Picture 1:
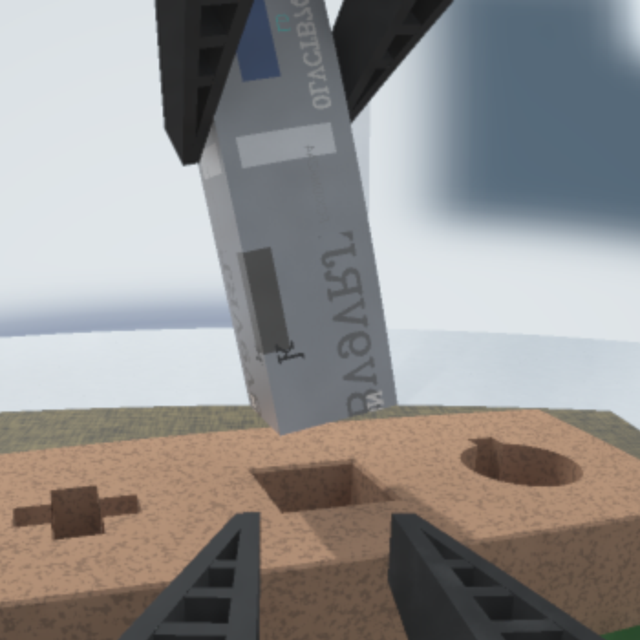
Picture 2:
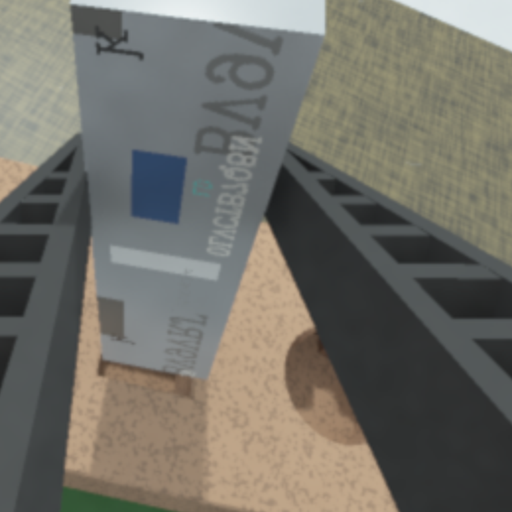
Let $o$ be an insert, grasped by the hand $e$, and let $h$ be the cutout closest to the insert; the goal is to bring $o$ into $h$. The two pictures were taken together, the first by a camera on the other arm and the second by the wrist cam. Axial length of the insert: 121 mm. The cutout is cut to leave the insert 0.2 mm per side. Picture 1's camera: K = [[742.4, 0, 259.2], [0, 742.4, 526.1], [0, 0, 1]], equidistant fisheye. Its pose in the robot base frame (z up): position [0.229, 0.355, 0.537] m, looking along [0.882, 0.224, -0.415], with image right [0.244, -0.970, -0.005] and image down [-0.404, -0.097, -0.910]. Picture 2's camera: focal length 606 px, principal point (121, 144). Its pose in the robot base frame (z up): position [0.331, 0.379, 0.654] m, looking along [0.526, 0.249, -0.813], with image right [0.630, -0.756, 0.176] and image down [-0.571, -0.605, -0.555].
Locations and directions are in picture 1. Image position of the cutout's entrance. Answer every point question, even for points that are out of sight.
(321, 483)

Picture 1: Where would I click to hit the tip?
(320, 405)

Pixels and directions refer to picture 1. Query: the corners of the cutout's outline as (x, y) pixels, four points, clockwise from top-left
(251, 470), (352, 460), (397, 498), (283, 511)

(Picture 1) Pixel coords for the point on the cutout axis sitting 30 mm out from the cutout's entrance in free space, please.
(324, 367)

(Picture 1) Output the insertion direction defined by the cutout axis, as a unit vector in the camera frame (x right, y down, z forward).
[0.00, 0.91, 0.42]

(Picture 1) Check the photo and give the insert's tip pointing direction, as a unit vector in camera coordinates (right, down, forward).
[0.20, 0.88, 0.43]

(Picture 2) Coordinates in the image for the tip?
(162, 319)

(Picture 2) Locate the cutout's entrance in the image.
(151, 337)

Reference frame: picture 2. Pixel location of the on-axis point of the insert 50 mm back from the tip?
(173, 229)

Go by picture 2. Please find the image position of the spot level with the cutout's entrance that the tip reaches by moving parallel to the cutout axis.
(146, 340)

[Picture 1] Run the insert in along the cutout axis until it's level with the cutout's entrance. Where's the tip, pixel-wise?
(318, 485)

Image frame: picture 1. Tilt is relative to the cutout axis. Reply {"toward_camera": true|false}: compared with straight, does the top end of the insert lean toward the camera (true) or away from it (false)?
{"toward_camera": true}

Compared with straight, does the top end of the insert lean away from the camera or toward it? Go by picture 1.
toward

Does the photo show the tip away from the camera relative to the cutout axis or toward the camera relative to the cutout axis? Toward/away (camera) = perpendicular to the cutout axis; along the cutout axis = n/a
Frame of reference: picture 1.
toward

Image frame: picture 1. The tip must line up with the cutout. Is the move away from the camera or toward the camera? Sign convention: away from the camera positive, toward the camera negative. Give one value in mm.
2

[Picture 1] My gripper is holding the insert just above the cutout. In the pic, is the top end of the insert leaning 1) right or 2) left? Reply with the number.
2

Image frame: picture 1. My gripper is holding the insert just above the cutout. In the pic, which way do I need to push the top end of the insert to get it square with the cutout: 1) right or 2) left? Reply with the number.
1

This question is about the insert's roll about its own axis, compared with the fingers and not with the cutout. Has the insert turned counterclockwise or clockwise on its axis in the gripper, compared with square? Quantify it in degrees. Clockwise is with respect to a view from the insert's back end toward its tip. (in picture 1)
clockwise, 11°

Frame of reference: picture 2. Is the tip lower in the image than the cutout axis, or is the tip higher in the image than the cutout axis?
lower
